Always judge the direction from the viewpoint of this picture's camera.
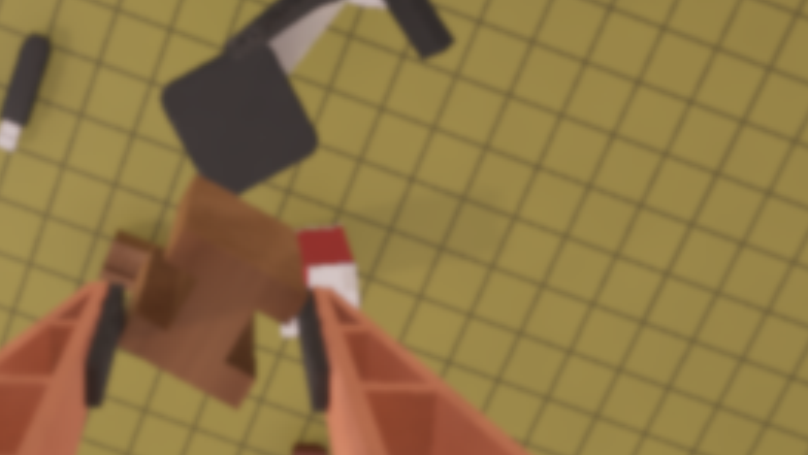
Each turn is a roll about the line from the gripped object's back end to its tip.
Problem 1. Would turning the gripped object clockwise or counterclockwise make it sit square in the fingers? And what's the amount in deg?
counterclockwise, 28°
